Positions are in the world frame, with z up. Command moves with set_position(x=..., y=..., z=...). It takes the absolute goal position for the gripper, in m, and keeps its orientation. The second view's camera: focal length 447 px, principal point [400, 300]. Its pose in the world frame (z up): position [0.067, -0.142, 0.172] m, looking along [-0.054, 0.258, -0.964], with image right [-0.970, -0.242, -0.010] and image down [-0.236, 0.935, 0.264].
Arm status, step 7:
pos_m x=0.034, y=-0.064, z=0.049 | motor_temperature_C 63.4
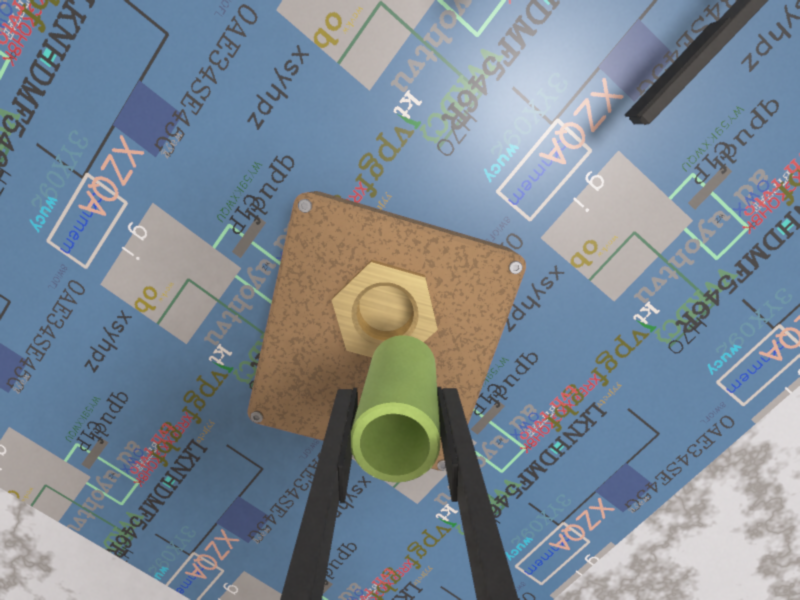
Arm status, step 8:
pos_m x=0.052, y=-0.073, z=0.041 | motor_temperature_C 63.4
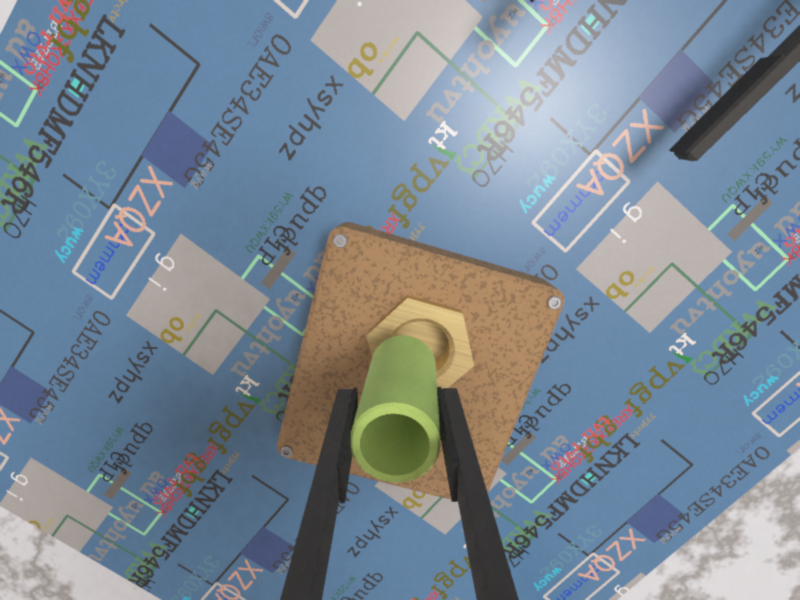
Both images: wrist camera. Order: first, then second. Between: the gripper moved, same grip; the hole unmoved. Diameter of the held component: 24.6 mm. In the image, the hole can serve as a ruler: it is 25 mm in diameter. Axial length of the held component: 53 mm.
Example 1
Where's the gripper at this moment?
x=0.052, y=-0.073, z=0.041
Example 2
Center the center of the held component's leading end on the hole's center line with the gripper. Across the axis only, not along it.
set_position(x=0.045, y=-0.074, z=0.041)
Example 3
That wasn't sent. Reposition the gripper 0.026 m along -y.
set_position(x=0.052, y=-0.099, z=0.041)
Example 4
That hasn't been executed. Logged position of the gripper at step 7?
x=0.034, y=-0.064, z=0.049
